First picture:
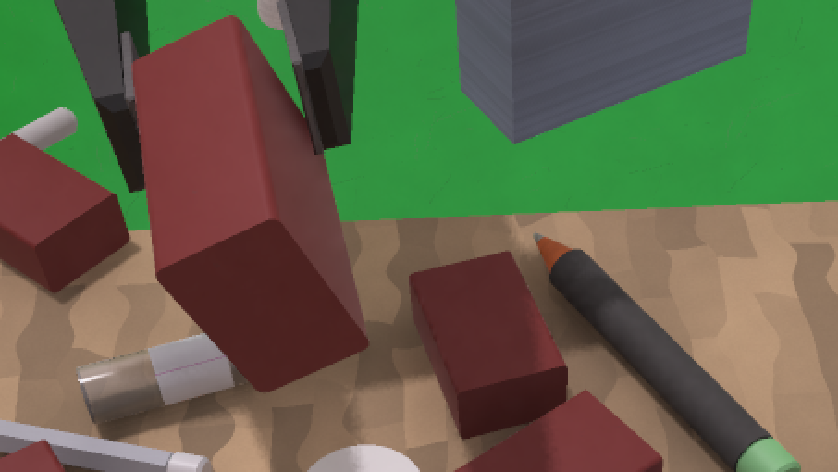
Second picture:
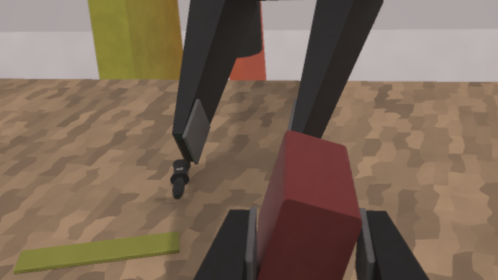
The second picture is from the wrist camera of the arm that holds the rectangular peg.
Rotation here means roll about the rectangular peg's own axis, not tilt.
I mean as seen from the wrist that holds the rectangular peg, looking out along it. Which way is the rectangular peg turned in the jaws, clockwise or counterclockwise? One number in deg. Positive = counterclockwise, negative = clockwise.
-16
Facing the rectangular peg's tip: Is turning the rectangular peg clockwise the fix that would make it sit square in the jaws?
Yes
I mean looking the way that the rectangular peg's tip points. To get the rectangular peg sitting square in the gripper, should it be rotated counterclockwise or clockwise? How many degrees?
Counterclockwise, 16°
